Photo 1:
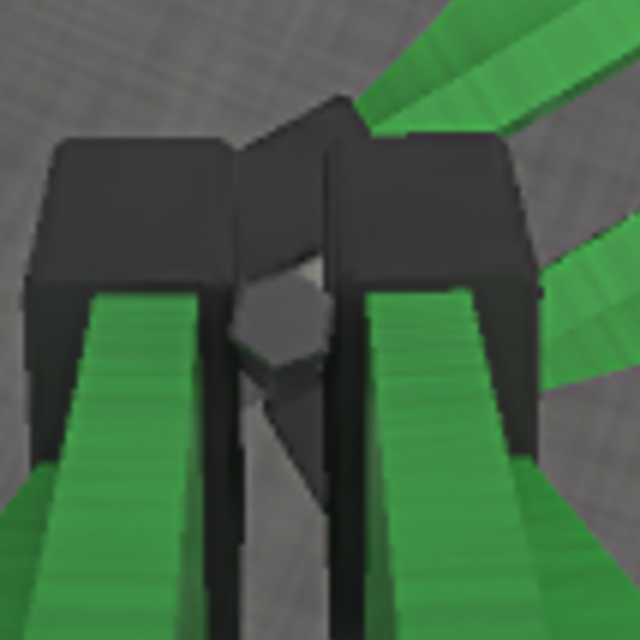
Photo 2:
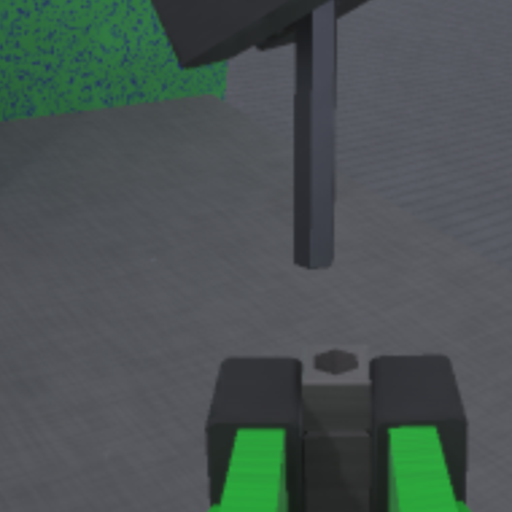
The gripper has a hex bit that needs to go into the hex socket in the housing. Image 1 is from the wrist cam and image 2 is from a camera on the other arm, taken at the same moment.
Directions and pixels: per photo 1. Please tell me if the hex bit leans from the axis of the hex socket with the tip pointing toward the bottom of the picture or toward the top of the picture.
Up
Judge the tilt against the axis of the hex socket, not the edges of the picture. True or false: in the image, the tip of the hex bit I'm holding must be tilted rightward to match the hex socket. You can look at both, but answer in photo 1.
False
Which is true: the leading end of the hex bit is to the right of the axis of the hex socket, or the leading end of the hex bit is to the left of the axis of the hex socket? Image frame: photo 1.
Left
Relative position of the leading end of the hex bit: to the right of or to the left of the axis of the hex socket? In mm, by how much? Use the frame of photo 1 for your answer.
2.6 mm left
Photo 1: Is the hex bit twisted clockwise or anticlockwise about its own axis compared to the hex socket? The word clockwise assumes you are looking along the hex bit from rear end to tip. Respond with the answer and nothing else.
Clockwise
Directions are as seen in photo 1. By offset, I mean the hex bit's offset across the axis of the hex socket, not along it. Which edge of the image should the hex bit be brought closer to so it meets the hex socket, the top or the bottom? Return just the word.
top
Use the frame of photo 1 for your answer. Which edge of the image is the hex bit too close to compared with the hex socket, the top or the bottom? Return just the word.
bottom
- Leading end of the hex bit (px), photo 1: (283,367)
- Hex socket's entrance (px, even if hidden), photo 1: (301,322)
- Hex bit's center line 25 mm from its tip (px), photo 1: (283,353)
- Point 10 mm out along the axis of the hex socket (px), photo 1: (317,311)
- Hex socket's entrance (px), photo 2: (335,361)
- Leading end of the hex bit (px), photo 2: (313,263)
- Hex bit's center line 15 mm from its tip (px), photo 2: (315,141)
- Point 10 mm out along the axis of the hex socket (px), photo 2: (334,289)
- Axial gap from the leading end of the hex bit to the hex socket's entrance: 11.2 mm
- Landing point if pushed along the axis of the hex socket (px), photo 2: (315,343)
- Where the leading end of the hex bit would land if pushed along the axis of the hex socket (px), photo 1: (266,377)
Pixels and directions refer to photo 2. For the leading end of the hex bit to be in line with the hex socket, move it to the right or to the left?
Right
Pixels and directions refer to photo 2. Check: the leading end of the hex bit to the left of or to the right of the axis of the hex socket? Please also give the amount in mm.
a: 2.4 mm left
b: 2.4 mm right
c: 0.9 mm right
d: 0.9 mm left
a
